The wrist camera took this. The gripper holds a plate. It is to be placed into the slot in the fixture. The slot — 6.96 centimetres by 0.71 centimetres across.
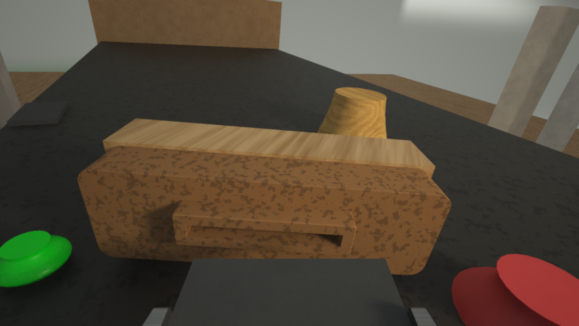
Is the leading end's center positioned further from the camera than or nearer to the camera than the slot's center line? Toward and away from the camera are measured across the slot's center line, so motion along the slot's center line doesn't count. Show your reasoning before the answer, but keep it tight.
Leading end at (289,263), slot at (264,236)
Gap along the axis ≈ 22.5 mm
Pushed straight in, it lands at (289,222)
Its miss has a component of 15.1 px nearer to the camera
Scale that way ≈ 1.76 px/mm
Offset = 15.1 / 1.76 = 8.6 mm
=> nearer
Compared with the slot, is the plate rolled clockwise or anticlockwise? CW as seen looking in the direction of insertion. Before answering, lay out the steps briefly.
Across its leading end, its midline runs from (195,263) to (383,263)
Matched to the slot, that would run from (194,257) to (382,269)
So it's rolled about 5° anticlockwise
=> anticlockwise
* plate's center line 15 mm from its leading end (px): (289,301)
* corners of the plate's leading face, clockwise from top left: (193,258), (385,258), (382,268), (196,268)
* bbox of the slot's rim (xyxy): [184, 224, 343, 247]
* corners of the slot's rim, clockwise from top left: (184,224), (343,235), (340,247), (186,237)
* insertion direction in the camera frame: [0.00, -0.47, 0.88]
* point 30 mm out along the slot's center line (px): (257,296)
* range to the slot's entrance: 12.8 cm
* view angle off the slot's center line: 43°
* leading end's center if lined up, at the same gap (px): (259,278)
